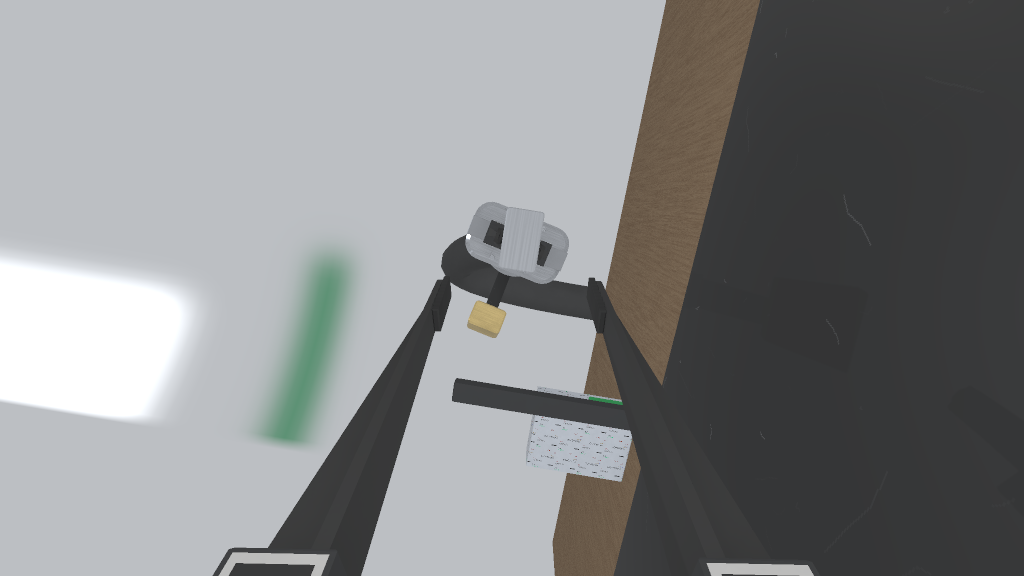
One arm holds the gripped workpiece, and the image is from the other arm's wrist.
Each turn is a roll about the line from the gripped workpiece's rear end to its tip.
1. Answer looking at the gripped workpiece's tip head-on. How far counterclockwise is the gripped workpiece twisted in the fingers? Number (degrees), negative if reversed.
13.1

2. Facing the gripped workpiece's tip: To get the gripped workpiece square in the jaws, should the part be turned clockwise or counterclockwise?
clockwise
